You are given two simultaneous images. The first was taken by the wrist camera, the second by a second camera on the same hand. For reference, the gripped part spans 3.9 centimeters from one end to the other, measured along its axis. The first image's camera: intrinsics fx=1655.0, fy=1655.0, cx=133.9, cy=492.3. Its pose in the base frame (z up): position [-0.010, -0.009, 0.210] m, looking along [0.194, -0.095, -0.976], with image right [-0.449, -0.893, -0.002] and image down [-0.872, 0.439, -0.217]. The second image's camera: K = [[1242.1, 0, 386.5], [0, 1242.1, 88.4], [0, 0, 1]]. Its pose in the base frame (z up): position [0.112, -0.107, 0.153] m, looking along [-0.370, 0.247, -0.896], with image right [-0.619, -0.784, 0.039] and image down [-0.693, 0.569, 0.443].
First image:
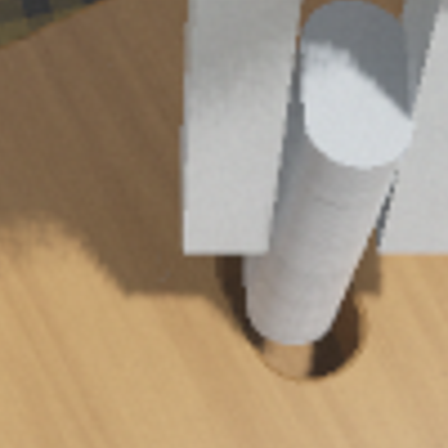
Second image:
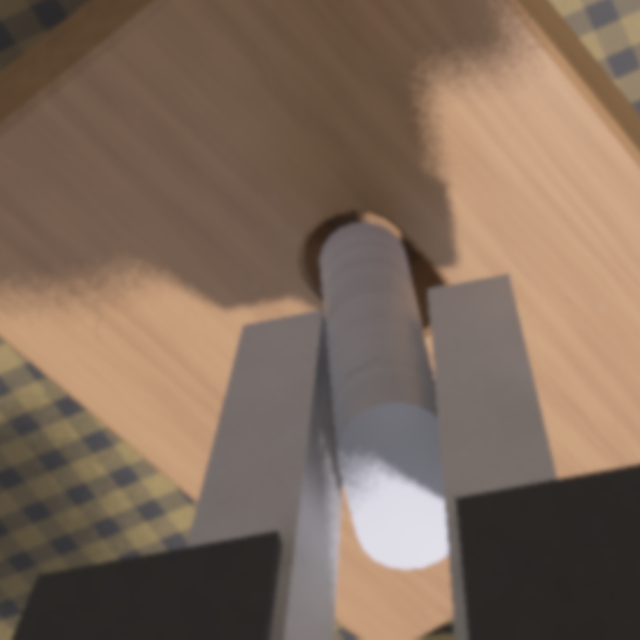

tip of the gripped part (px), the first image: (289, 272)
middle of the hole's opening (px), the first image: (291, 295)
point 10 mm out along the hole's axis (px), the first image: (299, 265)
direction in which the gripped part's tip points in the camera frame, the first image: [-0.08, 0.34, 0.94]
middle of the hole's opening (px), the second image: (375, 280)
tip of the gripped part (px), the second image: (369, 290)
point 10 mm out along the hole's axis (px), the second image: (378, 330)
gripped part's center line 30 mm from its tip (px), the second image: (393, 433)
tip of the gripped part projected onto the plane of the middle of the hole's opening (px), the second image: (369, 272)
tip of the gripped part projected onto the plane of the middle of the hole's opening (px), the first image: (286, 284)

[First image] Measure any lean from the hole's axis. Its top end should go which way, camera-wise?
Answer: Toward the camera.

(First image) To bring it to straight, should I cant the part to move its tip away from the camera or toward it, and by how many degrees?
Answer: Tip away from the camera, 8°

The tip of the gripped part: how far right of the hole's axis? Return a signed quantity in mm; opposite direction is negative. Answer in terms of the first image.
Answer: -0.9

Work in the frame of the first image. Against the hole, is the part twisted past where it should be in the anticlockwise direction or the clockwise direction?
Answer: clockwise

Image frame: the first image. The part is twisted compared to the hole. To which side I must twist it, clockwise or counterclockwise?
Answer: Counterclockwise

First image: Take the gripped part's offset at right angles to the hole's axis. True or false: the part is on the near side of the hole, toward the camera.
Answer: False

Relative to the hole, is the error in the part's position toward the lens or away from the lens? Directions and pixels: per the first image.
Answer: Away from the lens

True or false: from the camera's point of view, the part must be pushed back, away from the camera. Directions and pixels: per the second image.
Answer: True

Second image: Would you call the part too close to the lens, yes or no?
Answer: Yes
